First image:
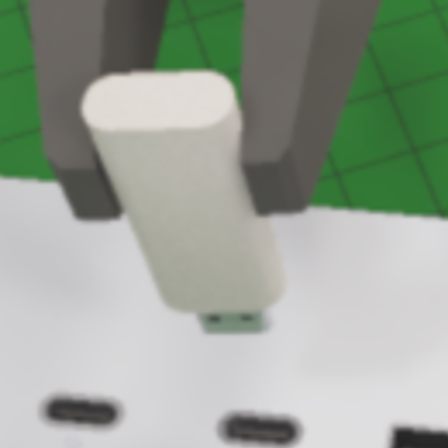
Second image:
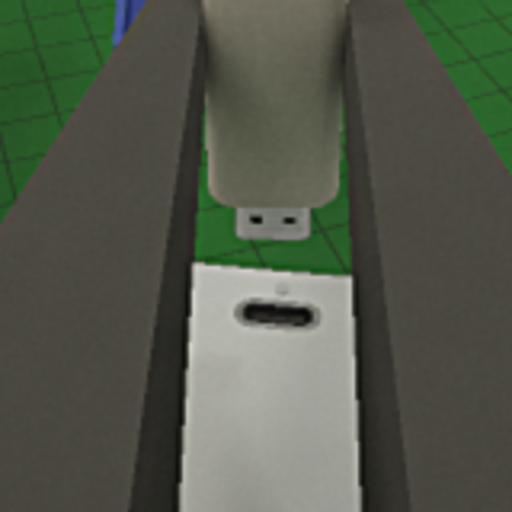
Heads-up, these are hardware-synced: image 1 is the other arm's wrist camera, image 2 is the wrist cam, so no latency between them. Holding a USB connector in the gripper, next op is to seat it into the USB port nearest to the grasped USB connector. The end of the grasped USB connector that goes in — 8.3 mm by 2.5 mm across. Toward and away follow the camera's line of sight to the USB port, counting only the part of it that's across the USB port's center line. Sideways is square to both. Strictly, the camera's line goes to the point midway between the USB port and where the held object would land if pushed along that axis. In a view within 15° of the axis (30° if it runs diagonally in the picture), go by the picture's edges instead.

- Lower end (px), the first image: (237, 326)
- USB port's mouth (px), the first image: (260, 430)
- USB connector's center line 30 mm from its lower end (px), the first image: (173, 145)
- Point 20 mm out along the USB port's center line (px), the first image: (229, 342)
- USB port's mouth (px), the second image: (277, 314)
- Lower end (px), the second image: (272, 232)
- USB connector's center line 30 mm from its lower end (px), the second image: (275, 16)
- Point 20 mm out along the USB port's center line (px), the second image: (275, 196)
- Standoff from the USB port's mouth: 17.6 mm
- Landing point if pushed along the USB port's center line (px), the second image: (275, 335)
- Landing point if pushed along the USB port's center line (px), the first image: (263, 404)

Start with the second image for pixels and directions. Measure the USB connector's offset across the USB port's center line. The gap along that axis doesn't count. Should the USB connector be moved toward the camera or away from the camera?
away from the camera

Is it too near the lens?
Yes

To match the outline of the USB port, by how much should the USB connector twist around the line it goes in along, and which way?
Clockwise, 8°.

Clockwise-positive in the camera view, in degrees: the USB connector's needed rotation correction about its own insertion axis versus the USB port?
8°

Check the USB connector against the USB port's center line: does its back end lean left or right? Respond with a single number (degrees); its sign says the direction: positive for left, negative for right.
-1

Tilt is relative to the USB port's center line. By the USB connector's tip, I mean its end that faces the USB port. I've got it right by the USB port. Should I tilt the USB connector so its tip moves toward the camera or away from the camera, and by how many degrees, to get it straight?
Tip toward the camera, 3°

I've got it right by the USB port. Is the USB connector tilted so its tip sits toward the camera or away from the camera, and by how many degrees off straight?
Tip away from the camera, 3°

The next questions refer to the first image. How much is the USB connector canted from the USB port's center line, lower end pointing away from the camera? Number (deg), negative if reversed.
-3

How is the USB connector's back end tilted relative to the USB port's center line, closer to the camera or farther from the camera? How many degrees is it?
Farther, 3°

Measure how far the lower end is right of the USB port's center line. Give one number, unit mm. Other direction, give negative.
1.5
